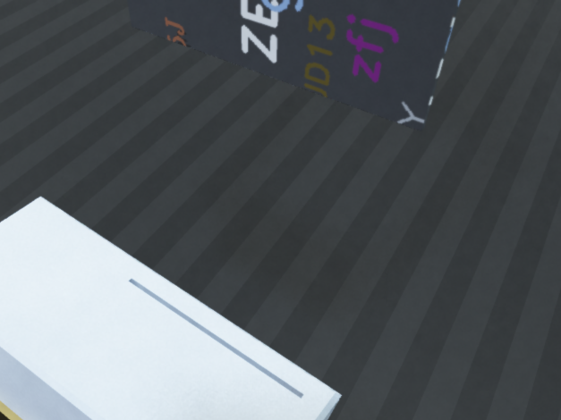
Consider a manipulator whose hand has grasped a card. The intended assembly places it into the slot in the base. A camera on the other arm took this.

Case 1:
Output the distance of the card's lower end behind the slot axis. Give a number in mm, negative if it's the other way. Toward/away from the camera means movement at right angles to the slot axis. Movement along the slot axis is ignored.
0

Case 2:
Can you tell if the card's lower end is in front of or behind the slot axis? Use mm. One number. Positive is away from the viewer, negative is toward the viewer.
0

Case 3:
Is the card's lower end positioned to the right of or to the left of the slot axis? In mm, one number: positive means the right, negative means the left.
0

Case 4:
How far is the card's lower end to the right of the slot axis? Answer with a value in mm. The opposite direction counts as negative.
0

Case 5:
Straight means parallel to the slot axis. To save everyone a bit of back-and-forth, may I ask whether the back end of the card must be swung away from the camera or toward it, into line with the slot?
Away

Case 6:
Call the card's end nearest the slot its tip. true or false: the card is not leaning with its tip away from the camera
false

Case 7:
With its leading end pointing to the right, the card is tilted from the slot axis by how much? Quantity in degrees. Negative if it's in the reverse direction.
9

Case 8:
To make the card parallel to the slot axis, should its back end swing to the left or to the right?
right

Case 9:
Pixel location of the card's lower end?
(261, 72)

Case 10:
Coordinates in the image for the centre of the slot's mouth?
(211, 334)

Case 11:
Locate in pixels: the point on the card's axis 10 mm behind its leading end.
(261, 9)

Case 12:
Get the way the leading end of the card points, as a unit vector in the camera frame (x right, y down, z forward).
[0.08, 0.57, 0.82]

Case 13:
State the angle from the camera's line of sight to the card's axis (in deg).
57°

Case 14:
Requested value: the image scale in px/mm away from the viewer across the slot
3.2

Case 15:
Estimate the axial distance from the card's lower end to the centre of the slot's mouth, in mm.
71 mm

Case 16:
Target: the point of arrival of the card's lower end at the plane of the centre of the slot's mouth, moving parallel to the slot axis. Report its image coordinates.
(211, 334)
